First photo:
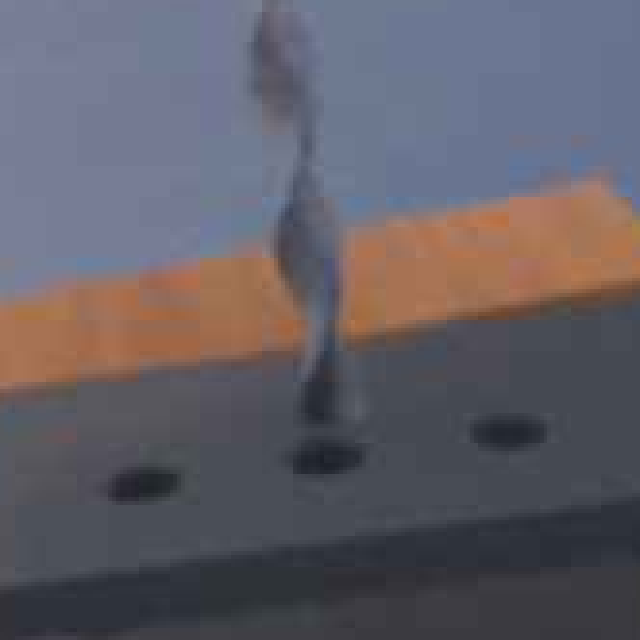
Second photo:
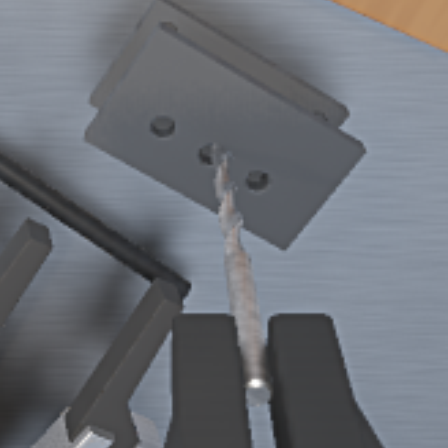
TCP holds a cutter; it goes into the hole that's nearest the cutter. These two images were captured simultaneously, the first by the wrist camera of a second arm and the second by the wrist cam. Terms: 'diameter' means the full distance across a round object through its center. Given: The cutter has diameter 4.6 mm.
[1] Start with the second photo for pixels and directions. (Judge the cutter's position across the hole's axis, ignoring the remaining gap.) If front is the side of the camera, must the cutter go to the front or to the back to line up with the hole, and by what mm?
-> To the back, 1.6 mm.
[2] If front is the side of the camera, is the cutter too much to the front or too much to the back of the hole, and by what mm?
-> Too much to the front, 1.6 mm.
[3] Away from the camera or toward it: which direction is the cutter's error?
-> Toward the camera.
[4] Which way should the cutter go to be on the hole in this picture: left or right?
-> left
